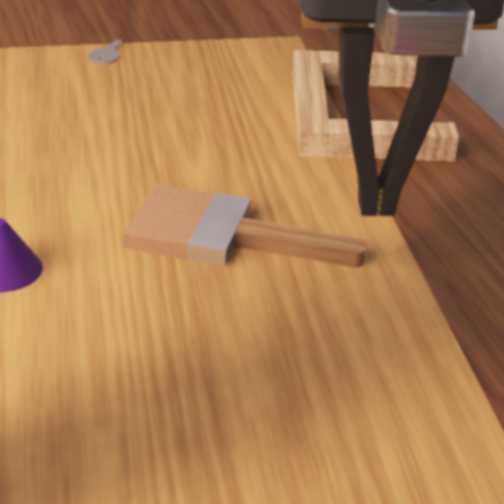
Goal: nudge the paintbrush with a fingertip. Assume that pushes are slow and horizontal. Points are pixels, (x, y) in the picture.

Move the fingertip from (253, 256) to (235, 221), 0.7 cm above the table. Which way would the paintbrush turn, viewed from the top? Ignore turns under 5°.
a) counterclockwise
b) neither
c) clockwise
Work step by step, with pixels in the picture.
In the picture, it goes mostly up.
The center of mass is at (223, 229).
The push's line passes right of the center of mass.
Pushing up, right of the center of mass, turns it counterclockwise.
Answer: a
